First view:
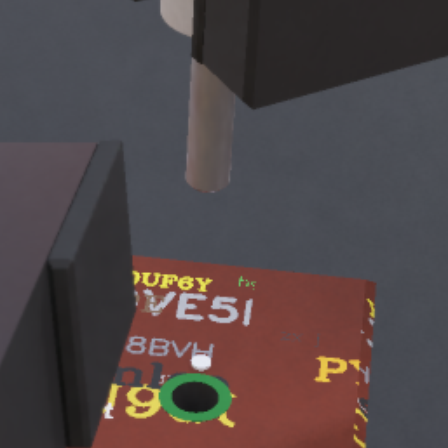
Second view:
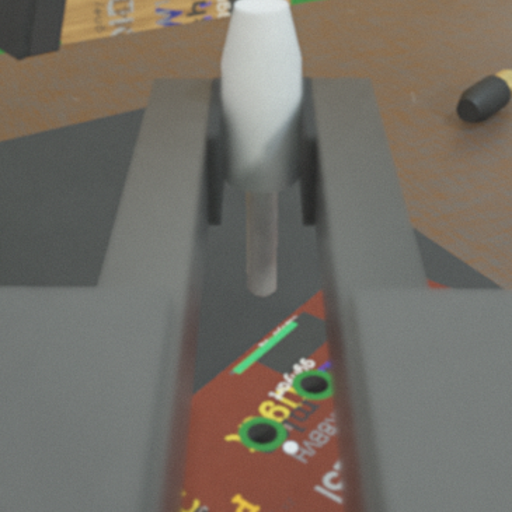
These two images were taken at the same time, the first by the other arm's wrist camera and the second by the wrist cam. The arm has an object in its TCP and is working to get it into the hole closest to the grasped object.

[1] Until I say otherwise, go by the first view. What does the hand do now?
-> It's lined up and straight, so slide it straight in.
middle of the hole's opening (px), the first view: [195, 397]
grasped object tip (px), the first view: [207, 184]
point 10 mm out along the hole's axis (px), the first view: [199, 319]
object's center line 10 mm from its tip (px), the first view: [212, 91]
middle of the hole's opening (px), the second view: [262, 433]
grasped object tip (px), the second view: [261, 290]
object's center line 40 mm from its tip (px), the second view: [261, 11]
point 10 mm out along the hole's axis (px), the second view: [262, 381]
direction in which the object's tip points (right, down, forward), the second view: [0.02, 0.90, 0.44]
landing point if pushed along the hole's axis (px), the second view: [262, 433]
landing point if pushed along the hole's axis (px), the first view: [195, 397]
